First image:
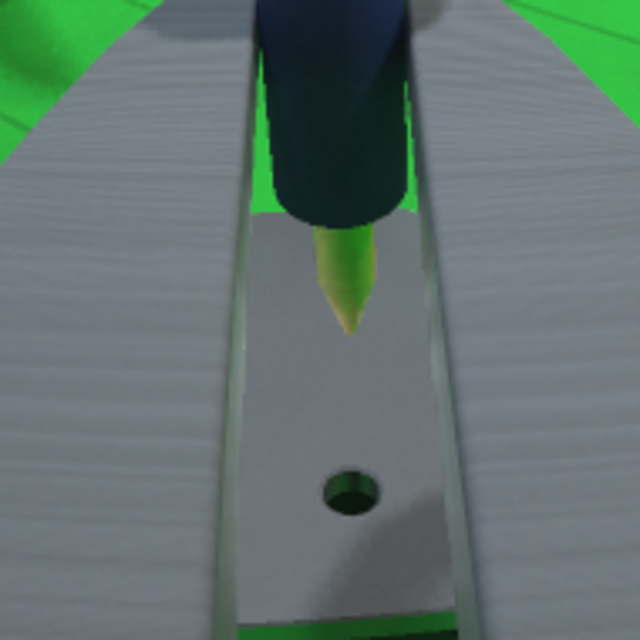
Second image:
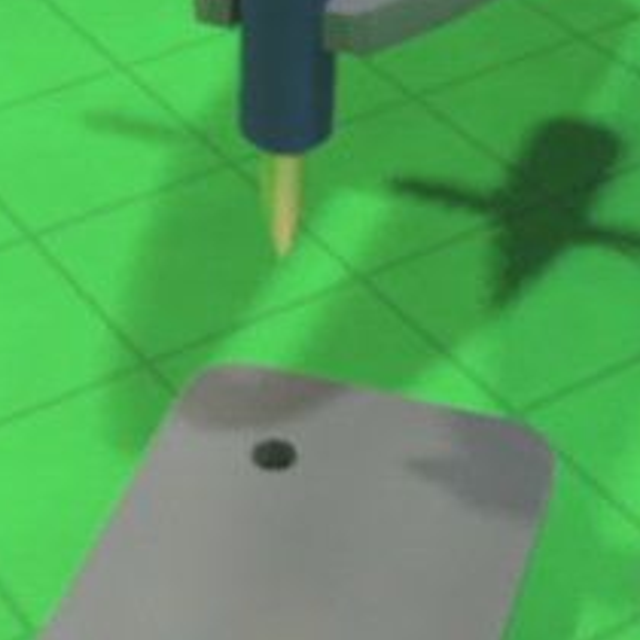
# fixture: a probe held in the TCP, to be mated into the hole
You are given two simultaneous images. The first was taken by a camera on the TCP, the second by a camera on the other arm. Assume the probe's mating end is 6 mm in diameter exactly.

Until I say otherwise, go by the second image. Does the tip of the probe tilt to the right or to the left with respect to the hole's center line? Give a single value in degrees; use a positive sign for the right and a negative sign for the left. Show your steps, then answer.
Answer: Tip at [281, 256]
30 mm back along its center line: [287, 73]
If it were straight, that would be at [279, 72]
The difference has a component of 7.9 px to the right
At about 7.63 px/mm, that's 7.9 / 7.63 = 1.0 mm
Its upper end leans asin(1.0 / 30) = 2° that way, so its tip points to the left
Answer: -2

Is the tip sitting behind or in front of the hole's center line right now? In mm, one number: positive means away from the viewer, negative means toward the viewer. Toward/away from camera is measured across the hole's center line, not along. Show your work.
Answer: The second image: tip at [281, 256], hole at [274, 452]
The first image: tip at [350, 333], hole at [351, 490]
Let g be the gap along the axis, d the offset away from the second image's camera, and s the offset to the right in the second image
s ≈ 1.2 mm
In the second image it looks 27.5 mm out along the axis: 0.74 g + 0.68 d = 27.5
In the first image it looks 17.0 mm out along the axis: 0.58 g - 0.74 d - 0.33 s = 17.0
Solving: g = 34.2 mm, d = 3.3 mm
Answer: 3.3

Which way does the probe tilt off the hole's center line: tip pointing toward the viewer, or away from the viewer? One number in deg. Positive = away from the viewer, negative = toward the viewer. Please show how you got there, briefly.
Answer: If it were straight, the probe would be seen about 53° from end-on
It's seen about 53° from end-on
Its upper end leans 53 - 53 = 0°
Answer: 0

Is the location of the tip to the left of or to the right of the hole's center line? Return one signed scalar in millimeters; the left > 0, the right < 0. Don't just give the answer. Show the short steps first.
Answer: Tip at [281, 256], hole at [274, 452]
Gap along the axis ≈ 34.2 mm
Pushed straight in, it lands at [282, 437]
Its miss has a component of 8.3 px to the right
Scale that way ≈ 6.66 px/mm
Offset = 8.3 / 6.66 = 1.2 mm
Answer: -1.2
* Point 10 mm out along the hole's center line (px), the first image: [350, 443]
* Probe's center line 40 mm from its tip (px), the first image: [331, 28]
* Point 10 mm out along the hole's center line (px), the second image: [274, 402]
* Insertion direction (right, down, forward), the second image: [0.04, 0.81, 0.59]
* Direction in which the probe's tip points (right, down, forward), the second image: [0.01, 0.81, 0.59]
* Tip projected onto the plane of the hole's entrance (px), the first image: [353, 513]
